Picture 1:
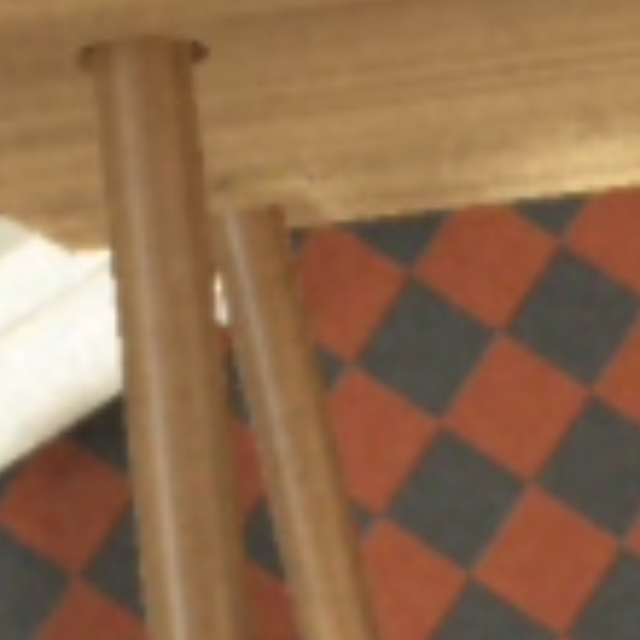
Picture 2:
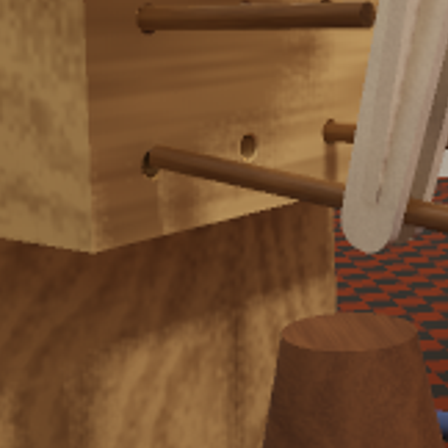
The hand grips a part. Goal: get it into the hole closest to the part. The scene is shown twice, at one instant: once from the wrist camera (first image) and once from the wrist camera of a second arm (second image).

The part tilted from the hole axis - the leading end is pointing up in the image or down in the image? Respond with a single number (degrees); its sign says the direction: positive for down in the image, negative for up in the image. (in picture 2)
-6
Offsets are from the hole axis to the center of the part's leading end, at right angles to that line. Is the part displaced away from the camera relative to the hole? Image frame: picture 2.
No
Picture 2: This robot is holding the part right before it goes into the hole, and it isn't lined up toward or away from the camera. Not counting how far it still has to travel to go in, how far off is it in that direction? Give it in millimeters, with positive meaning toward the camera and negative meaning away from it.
+1.3 mm
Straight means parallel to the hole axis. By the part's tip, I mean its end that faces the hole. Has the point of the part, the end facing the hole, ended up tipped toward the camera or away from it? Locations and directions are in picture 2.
Toward the camera
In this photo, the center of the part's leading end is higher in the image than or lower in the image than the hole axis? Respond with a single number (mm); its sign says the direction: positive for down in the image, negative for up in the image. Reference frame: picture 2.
-1.6
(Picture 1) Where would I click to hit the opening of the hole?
(264, 182)
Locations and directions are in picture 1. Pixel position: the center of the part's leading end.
(243, 213)
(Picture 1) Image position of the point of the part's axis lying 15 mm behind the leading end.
(303, 479)
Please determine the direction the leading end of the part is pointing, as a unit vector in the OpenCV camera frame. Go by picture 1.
[-0.22, -0.98, -0.02]
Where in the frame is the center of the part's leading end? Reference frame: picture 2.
(156, 156)
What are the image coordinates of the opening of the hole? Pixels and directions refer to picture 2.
(153, 165)
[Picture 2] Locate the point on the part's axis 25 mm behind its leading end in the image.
(270, 181)
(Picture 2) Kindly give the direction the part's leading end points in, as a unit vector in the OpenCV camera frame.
[-0.84, -0.11, 0.54]
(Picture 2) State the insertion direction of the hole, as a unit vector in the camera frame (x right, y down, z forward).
[-0.78, 0.01, 0.62]
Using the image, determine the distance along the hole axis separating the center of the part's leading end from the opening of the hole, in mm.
2.0 mm
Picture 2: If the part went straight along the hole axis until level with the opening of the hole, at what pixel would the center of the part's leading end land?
(148, 155)
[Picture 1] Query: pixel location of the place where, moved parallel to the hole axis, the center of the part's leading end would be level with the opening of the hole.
(239, 177)
